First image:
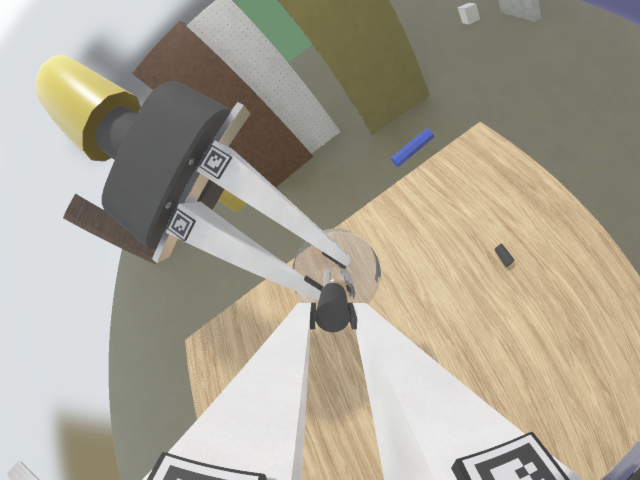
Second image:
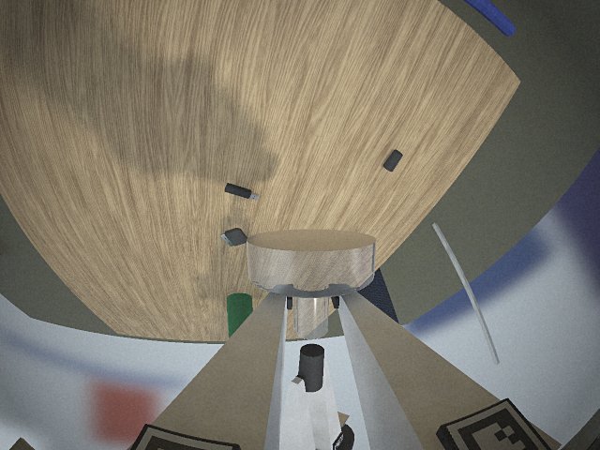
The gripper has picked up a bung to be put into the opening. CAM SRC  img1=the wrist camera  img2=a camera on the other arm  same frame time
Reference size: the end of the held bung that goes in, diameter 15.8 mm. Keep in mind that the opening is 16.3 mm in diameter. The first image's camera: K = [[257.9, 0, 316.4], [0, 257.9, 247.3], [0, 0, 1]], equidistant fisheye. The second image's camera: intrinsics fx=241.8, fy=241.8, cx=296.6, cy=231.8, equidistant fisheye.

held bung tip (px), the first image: [333, 294]
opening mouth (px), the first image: [339, 294]
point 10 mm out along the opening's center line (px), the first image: [339, 300]
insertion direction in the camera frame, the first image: [0.03, -0.19, 0.98]
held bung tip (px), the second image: [312, 350]
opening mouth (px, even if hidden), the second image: [310, 330]
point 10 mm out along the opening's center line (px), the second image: [310, 343]
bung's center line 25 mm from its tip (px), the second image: [310, 379]
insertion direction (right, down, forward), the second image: [-0.01, -0.99, -0.14]
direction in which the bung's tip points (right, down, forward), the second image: [0.02, -0.99, -0.12]
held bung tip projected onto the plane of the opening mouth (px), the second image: [312, 335]
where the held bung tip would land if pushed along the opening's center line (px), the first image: [332, 288]
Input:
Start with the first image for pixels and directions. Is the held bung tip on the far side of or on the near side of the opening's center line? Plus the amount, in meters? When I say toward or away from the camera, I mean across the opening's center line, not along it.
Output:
near side, 0.004 m
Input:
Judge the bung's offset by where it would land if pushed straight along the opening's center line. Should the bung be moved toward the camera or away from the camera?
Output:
away from the camera
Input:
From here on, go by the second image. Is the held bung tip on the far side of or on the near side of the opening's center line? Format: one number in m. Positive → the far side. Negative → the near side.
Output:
-0.005
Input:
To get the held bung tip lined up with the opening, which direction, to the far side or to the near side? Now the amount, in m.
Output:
far side, 0.005 m
